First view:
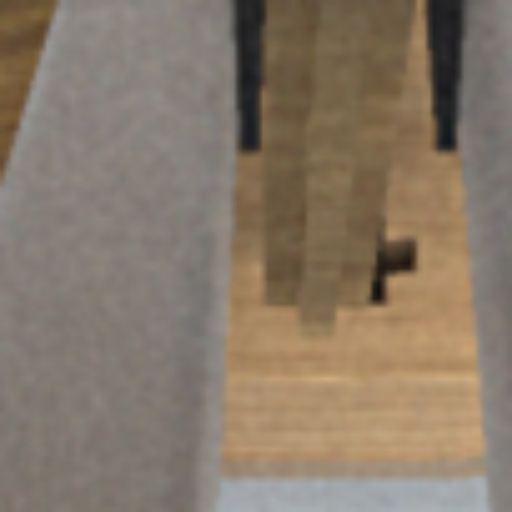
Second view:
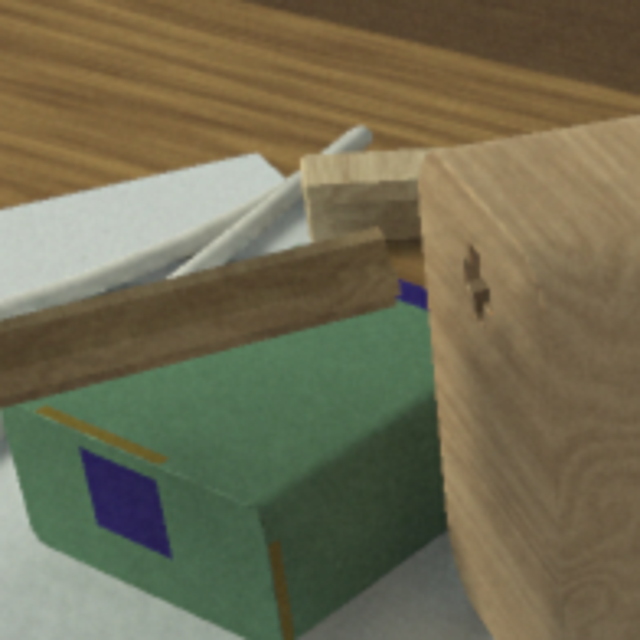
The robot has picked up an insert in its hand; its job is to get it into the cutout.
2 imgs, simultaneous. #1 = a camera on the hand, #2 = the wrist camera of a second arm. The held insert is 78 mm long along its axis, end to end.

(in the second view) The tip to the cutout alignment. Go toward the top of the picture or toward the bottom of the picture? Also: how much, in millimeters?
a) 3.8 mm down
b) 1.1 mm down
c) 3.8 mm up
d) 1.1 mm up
a
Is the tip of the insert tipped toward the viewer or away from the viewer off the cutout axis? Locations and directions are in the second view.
Toward
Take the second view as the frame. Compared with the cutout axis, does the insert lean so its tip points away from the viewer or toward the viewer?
Toward
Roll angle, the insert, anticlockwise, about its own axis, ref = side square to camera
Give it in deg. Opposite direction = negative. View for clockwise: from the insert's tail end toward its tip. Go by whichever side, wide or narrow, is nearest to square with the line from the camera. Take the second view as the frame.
-28
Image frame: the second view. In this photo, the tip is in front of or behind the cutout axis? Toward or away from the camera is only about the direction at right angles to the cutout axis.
In front
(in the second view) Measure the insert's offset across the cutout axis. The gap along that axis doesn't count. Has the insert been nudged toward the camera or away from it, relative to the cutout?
Toward it
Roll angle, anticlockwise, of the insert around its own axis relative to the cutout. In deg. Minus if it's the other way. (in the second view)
0
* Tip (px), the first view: (316, 291)
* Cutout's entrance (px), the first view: (366, 255)
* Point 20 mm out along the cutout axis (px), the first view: (372, 184)
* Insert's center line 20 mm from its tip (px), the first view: (323, 199)
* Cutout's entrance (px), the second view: (476, 285)
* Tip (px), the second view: (387, 266)
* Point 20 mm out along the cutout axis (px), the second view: (311, 317)
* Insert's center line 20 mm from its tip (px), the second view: (212, 311)
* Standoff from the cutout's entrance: 11.8 mm
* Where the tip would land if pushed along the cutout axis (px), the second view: (486, 247)
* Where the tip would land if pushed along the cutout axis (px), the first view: (316, 326)
